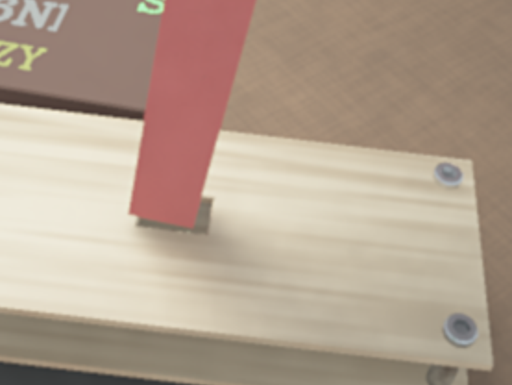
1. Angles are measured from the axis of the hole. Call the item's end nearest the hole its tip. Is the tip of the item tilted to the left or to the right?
The tip is tilted to the left.

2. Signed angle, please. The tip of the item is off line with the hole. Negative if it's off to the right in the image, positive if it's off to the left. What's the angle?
6.5°

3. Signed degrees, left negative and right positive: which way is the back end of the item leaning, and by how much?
+6.5°

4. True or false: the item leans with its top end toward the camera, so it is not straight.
True

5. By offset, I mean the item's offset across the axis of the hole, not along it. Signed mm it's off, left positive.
2.2 mm

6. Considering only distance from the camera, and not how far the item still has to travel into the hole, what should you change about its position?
Move it farther from the camera

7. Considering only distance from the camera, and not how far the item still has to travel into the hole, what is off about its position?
It is too close to the camera
